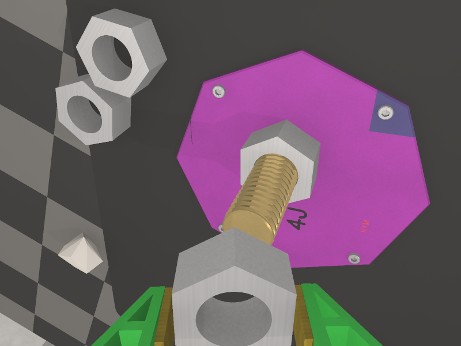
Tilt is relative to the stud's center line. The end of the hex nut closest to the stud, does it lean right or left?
It leans left.
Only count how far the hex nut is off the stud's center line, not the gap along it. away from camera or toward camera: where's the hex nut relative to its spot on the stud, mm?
toward camera, 3.7 mm
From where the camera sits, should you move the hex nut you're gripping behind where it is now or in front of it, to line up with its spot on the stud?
Behind
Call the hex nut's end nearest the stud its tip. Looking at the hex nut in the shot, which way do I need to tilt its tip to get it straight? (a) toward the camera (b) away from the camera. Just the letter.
a
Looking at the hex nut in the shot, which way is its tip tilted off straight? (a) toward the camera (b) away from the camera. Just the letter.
b
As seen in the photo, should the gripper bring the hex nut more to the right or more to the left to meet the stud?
It should bring it more to the left.
